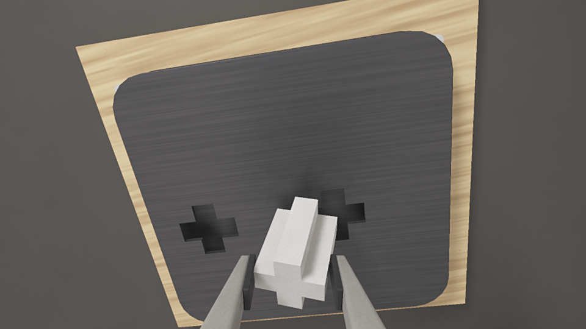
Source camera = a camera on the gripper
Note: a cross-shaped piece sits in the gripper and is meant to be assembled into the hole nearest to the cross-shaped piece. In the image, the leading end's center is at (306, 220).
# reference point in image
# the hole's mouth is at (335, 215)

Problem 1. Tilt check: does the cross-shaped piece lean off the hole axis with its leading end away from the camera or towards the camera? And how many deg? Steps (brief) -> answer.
Leading end at (306, 220)
30 mm back along its center line: (290, 277)
If it were straight, that would be at (306, 263)
The difference has a component of 15.5 px away from the camera
At about 2.2 px/mm, that's 15.5 / 2.2 = 7.0 mm
Its tail end leans asin(7.0 / 30) = 13° that way, so its leading end points towards the camera
Answer: towards, 13 degrees

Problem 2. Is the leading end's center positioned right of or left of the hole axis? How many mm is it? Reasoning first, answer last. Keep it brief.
Leading end at (306, 220), hole at (335, 215)
Gap along the axis ≈ 7.9 mm
Pushed straight in, it lands at (306, 211)
Its miss has a component of 28.0 px left
Scale that way ≈ 2.13 px/mm
Offset = 28.0 / 2.13 = 13.1 mm
Answer: left, 13.1 mm

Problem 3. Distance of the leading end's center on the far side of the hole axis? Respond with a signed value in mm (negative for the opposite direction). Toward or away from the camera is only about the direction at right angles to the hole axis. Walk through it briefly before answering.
Leading end at (306, 220), hole at (335, 215)
Gap along the axis ≈ 7.9 mm
Pushed straight in, it lands at (306, 211)
Its miss has a component of 5.9 px towards the camera
Scale that way ≈ 1.86 px/mm
Offset = 5.9 / 1.86 = 3.2 mm
Answer: -3.2

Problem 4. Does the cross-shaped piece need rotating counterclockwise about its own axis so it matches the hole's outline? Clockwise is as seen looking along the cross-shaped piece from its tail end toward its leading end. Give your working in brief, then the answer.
Across its leading end, its midline runs from (278, 216) to (336, 225)
Matched to the hole, that would run from (278, 219) to (336, 221)
So it's rolled about 9° clockwise
Answer: yes

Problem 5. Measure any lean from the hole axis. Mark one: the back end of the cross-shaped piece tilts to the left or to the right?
left

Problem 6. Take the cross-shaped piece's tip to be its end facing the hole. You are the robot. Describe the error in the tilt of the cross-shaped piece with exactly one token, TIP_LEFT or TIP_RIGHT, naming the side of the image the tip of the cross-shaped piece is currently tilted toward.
TIP_RIGHT

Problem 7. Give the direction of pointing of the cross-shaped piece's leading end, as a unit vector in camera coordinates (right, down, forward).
[0.23, -0.58, 0.78]

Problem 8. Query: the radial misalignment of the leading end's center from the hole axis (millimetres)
13.5 mm
